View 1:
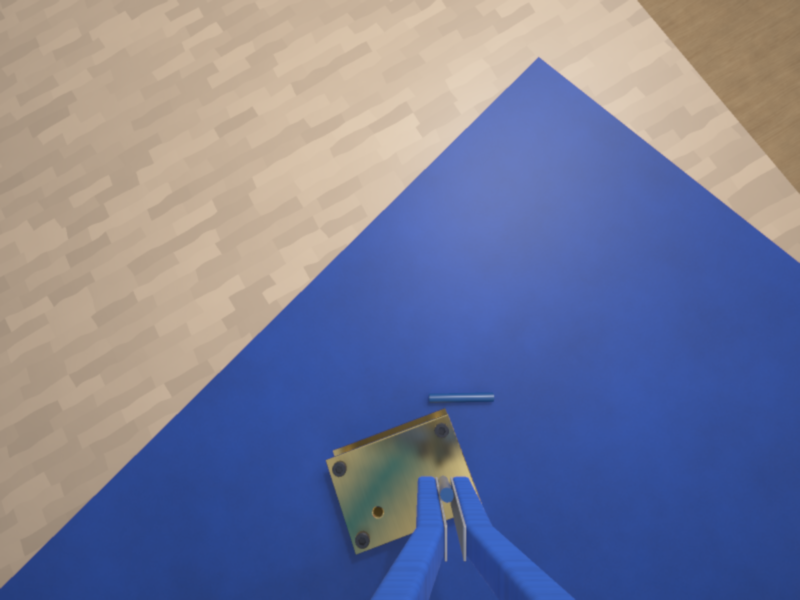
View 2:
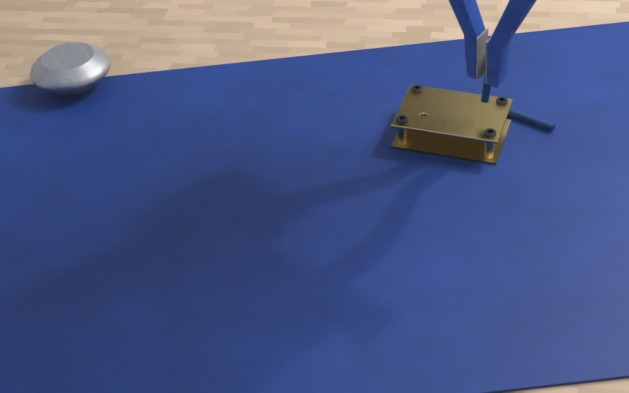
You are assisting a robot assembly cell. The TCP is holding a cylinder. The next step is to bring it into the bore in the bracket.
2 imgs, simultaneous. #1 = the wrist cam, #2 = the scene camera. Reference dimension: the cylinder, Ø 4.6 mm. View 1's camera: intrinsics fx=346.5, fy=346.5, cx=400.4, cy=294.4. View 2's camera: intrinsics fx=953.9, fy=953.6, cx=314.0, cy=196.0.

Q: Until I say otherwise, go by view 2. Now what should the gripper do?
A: Tilt the cylinder's tail end 5 degrees left and 12 degrees towards the camera, pivoting on its tip. Shift the cylinder 34.3 mm left and 1.0 mm away from the camera. Then guide it straight in.
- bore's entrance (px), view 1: (378, 512)
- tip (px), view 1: (443, 481)
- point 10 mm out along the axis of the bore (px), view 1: (375, 523)
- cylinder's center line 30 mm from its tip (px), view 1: (446, 493)
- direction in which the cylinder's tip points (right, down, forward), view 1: [0.08, 0.36, 0.93]
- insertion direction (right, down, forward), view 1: [0.04, 0.14, 0.99]
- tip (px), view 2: (484, 101)
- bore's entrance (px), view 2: (423, 115)
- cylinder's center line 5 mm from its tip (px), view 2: (485, 93)
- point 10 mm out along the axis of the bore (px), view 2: (423, 101)
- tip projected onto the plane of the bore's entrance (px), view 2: (483, 117)
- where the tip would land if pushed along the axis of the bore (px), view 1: (441, 471)
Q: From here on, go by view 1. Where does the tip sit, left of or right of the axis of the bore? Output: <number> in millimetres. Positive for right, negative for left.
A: +28.5
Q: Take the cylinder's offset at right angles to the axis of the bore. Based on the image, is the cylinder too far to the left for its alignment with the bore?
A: No
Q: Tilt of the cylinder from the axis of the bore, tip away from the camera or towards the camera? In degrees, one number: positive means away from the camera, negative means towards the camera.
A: +13
